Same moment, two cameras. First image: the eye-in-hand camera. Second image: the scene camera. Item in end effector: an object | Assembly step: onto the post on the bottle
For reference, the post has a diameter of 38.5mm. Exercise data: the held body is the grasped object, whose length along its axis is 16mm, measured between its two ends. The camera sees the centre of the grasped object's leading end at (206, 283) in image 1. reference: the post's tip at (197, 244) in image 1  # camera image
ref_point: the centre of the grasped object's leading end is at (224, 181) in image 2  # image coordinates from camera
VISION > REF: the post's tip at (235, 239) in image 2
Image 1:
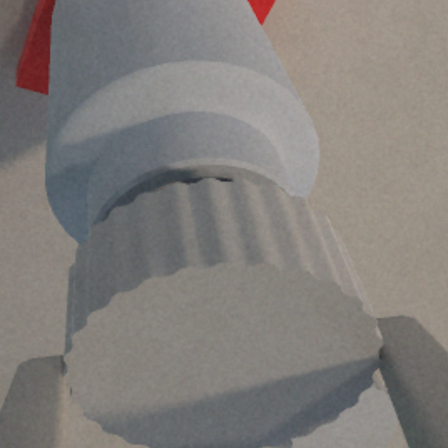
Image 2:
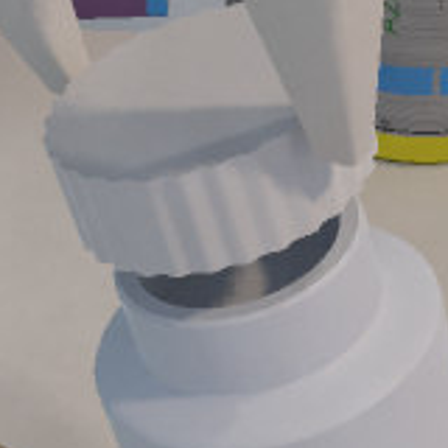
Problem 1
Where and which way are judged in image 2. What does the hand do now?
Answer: Tilt the object's tail end 3° toward the viewer, pivoting on its leading end. Shift the object 0.9 mm to the left and 0.9 mm toward the viewer. Then push it straight on.
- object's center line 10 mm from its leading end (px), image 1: (215, 336)
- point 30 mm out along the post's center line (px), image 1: (234, 406)
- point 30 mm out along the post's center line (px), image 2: (183, 67)
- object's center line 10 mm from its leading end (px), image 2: (205, 123)
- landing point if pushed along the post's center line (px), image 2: (240, 234)
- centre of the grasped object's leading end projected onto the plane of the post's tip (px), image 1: (196, 239)

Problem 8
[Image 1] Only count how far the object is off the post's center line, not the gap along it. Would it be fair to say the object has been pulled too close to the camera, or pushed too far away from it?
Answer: pulled

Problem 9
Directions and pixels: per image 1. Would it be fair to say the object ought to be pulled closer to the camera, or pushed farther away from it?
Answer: pushed
